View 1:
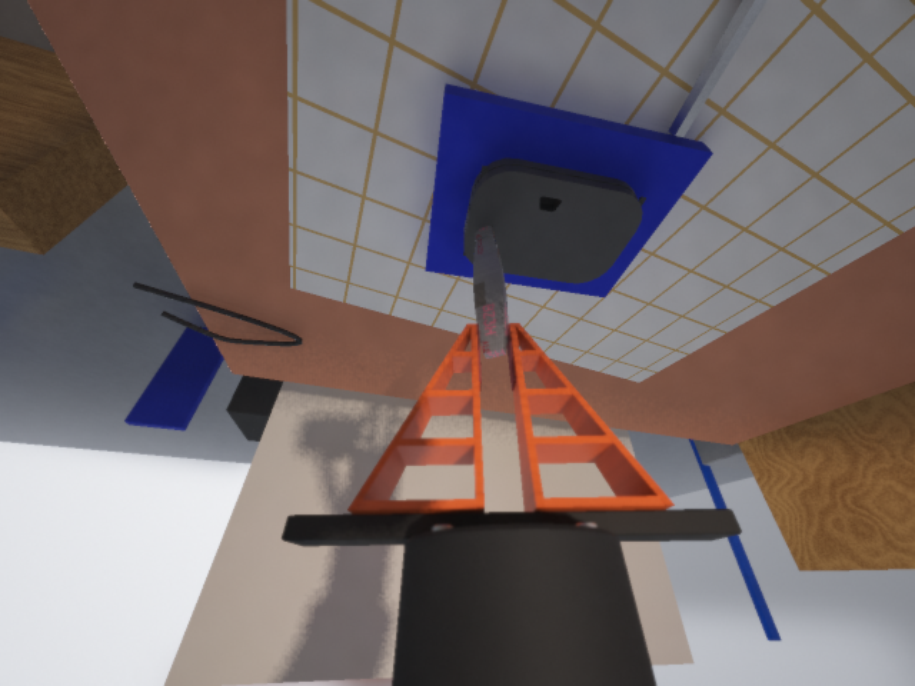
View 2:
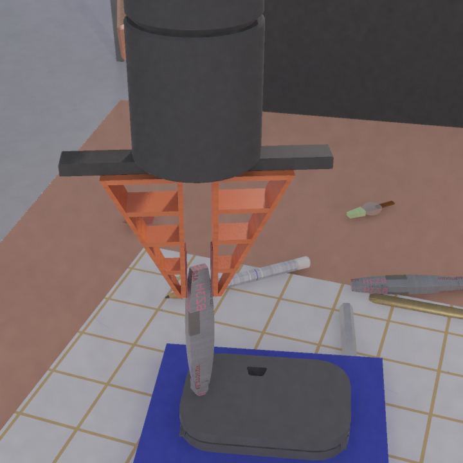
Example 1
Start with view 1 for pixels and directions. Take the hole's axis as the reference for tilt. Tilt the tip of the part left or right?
Right

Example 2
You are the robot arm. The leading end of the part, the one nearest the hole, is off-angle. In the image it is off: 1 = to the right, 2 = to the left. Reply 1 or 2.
2

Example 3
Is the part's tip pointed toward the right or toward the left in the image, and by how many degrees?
Toward the left, 2°

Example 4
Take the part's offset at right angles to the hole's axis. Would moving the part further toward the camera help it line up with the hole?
Yes

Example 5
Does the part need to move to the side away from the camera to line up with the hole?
No

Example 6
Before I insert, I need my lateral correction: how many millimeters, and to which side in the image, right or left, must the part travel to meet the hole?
34 mm, right

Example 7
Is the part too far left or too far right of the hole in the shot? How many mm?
Left, 34 mm

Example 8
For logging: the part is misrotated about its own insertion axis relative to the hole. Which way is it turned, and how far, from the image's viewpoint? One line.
counterclockwise 32 degrees
